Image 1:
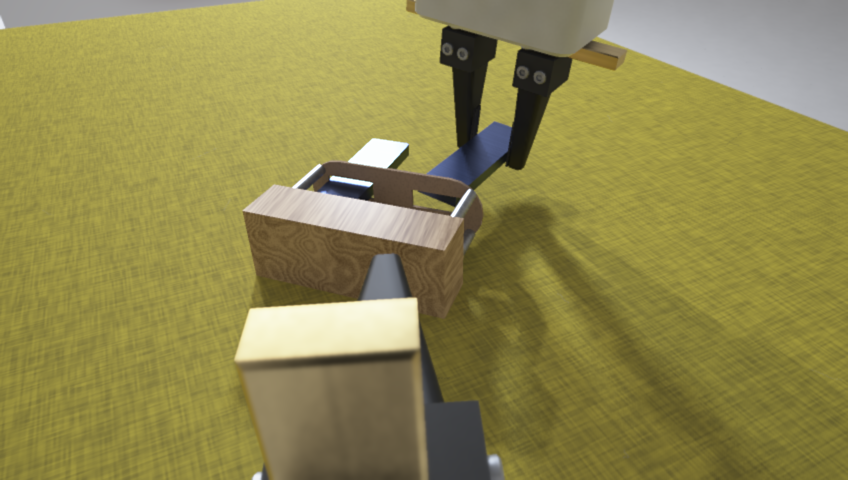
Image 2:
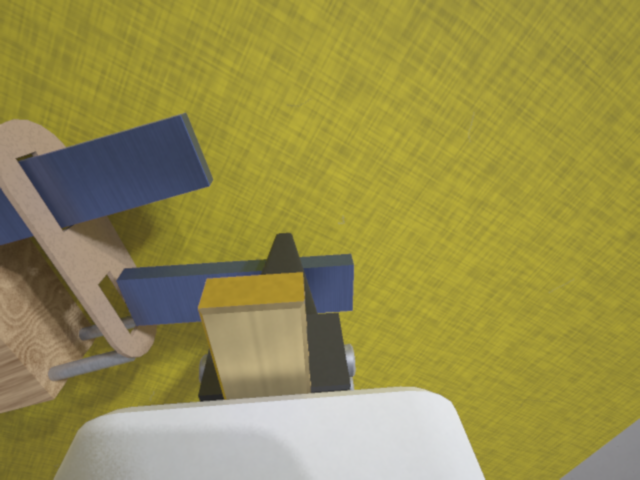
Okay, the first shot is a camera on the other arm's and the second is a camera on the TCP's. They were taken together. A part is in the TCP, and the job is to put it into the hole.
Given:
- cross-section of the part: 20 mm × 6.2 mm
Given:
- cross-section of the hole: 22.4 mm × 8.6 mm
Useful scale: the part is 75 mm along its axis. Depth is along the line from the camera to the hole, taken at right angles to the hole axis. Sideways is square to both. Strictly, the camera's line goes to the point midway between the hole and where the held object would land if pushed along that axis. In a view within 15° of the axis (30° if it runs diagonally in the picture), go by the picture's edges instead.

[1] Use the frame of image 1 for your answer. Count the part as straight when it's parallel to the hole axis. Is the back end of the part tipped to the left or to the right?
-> right

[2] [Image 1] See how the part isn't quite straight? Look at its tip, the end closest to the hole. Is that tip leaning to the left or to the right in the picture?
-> Left

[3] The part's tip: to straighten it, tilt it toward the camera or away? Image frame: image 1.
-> Toward, by 7.4°.

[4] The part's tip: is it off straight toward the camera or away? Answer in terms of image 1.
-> Away, by 7.4°.

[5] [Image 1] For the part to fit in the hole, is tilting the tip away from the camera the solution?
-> No

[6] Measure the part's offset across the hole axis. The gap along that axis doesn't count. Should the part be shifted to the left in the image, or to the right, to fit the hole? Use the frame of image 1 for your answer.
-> It should be shifted to the right.

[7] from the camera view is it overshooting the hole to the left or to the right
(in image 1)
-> to the left

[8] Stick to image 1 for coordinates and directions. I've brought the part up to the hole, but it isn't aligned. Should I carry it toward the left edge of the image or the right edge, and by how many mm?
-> The right edge, 2.0 mm
